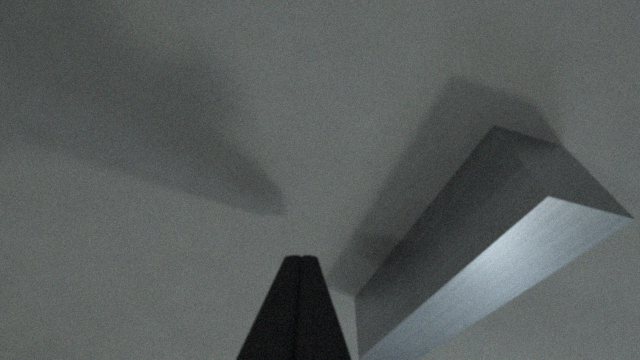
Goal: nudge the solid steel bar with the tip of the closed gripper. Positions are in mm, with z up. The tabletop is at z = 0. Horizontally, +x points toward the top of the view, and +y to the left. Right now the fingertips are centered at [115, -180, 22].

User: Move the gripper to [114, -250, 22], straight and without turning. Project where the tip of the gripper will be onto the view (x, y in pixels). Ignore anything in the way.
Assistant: [491, 267]

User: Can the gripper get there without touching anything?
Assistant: No.

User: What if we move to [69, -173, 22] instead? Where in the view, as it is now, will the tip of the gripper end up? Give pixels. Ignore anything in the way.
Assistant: [291, 317]

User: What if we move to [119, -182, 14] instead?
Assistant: [309, 242]

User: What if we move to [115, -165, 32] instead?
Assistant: [258, 290]

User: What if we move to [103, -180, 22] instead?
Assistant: [303, 280]
